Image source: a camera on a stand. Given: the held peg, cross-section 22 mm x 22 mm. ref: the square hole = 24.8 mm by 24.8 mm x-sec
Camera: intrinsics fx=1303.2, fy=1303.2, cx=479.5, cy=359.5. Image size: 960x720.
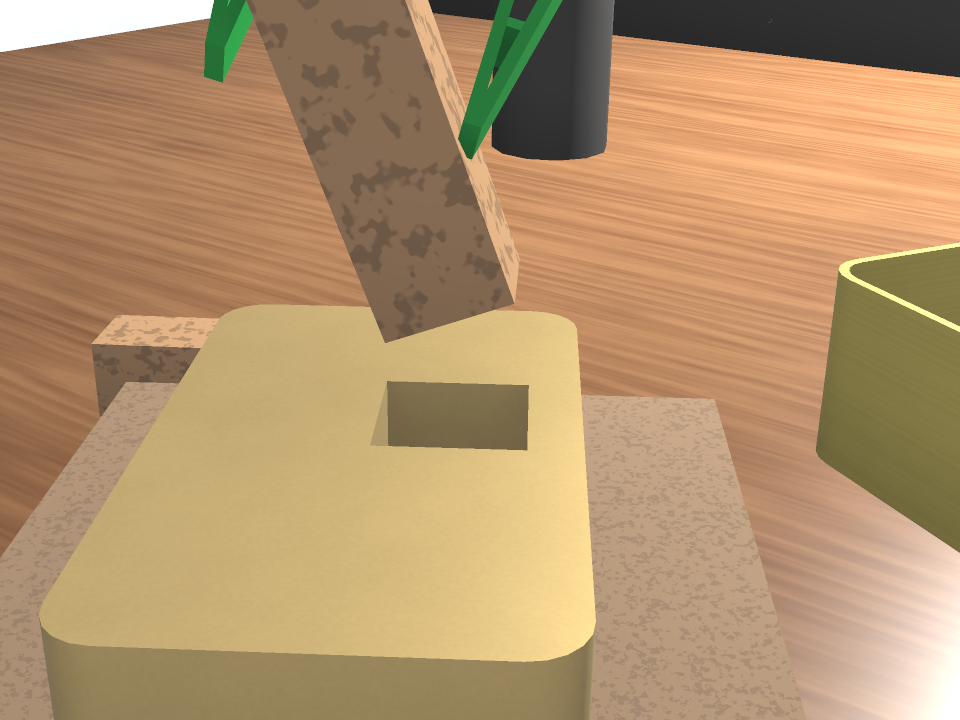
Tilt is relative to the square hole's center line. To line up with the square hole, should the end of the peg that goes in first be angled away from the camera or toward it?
away

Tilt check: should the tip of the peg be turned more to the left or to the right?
left

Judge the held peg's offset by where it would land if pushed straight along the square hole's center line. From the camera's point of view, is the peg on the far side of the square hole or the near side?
The far side
